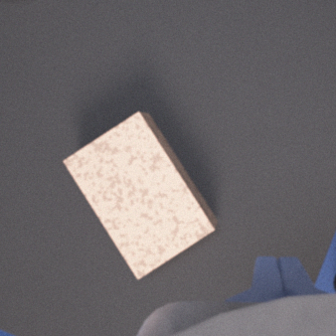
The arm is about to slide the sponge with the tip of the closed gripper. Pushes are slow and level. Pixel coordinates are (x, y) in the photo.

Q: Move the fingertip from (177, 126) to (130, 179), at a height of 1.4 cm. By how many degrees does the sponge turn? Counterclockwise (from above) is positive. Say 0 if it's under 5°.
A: 27
